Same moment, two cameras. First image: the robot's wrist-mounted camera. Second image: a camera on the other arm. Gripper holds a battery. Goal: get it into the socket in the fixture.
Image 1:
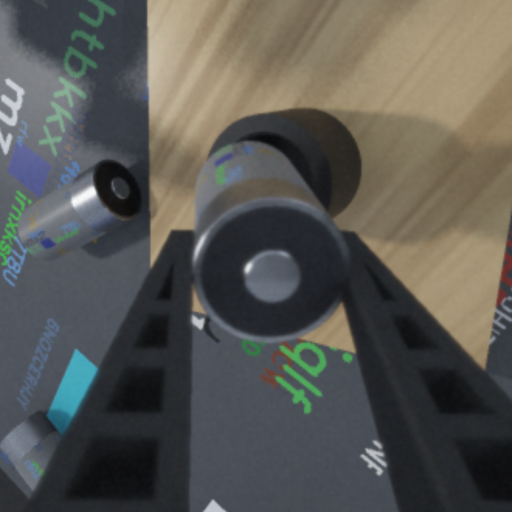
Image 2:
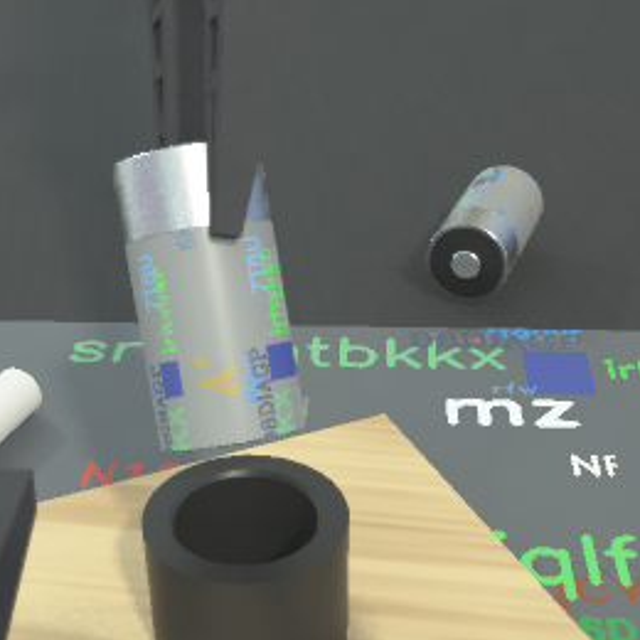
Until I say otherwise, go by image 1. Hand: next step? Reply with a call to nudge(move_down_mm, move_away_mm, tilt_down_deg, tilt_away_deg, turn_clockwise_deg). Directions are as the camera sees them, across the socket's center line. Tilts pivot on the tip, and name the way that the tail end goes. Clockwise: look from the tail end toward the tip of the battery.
nudge(-0.4, 2.3, -16, 26, 0)
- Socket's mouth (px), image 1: (264, 183)
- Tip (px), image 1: (247, 192)
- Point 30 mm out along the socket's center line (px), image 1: (212, 205)
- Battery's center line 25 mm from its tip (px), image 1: (257, 224)
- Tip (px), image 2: (233, 439)
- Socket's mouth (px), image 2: (245, 514)
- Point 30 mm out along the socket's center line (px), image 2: (238, 375)
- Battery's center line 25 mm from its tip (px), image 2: (209, 299)
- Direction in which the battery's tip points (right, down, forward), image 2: [0.17, 0.98, 0.10]
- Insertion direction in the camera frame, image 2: [0.03, 0.82, 0.57]
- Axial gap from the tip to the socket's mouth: 15.8 mm
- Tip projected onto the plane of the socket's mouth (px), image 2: (237, 509)
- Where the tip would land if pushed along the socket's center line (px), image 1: (271, 181)
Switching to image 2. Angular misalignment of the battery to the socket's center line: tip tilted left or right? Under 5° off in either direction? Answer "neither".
Right
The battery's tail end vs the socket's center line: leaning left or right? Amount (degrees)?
7° left
